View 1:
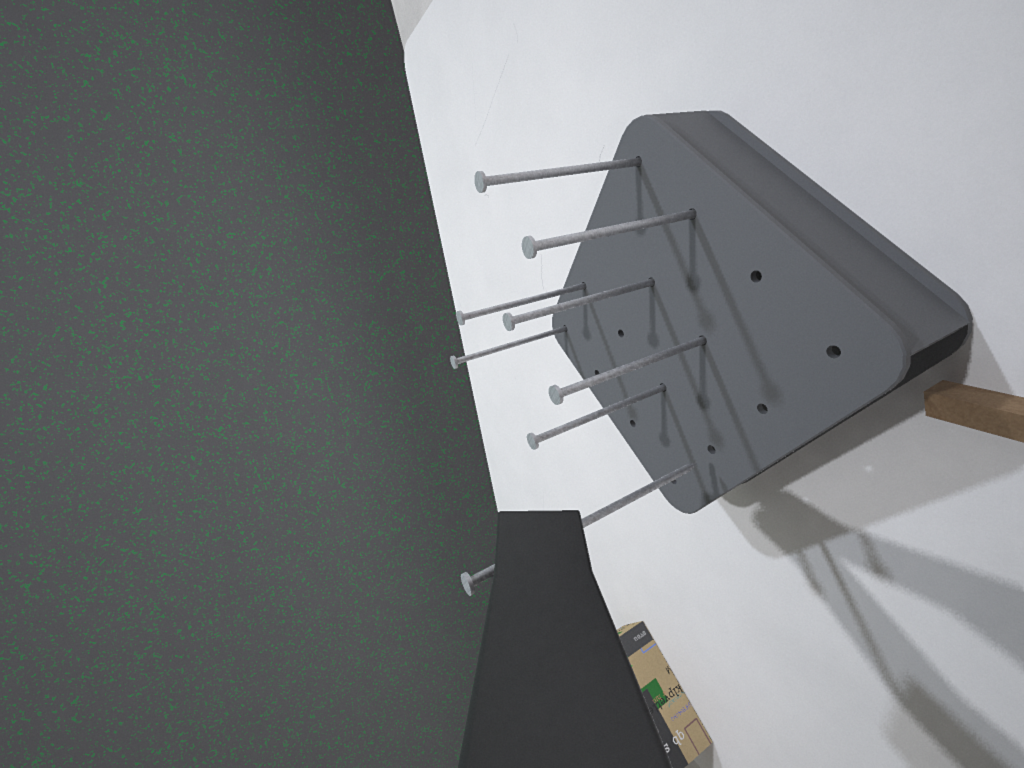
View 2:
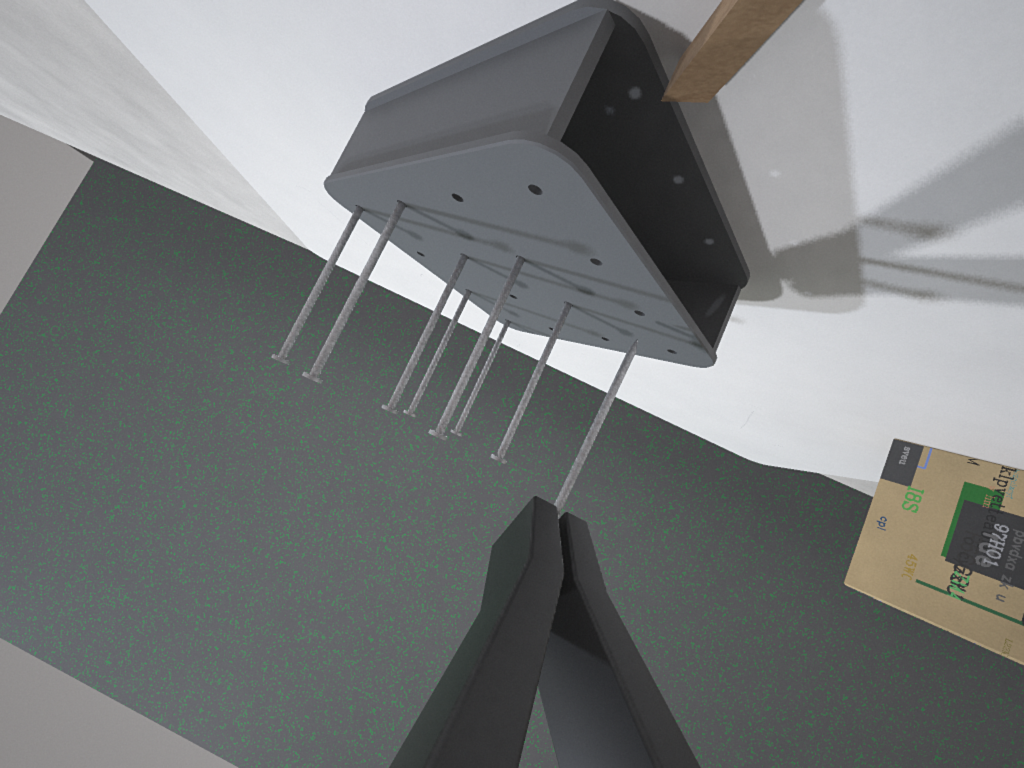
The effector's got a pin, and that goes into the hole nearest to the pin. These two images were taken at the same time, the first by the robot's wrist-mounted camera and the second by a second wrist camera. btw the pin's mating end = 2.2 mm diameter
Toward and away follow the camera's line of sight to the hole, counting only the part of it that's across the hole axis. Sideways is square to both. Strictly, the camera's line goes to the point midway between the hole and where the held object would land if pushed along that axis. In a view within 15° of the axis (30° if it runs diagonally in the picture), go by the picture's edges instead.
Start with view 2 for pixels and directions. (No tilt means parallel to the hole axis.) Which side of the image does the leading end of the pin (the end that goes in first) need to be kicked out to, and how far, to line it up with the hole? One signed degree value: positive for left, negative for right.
2°
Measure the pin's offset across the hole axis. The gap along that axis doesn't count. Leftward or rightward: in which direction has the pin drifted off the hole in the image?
Rightward
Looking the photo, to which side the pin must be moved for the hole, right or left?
Left
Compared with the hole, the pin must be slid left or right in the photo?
Left
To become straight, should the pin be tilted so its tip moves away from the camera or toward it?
It should be tilted so its tip moves toward the camera.
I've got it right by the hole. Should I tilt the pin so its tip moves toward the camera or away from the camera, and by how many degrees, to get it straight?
Tip toward the camera, 4°
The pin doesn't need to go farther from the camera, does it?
No, it doesn't.
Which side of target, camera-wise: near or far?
Far.
